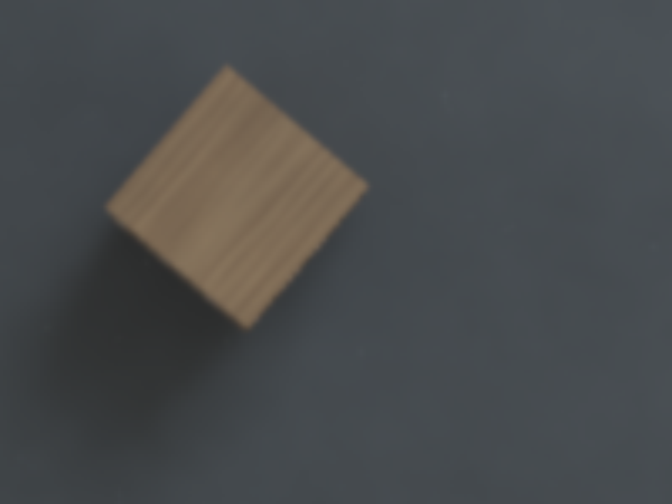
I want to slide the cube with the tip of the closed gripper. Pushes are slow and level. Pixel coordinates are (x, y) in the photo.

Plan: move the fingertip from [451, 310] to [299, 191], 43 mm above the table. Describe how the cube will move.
It slides, and turns counterclockwise by about 20° (seen from above).
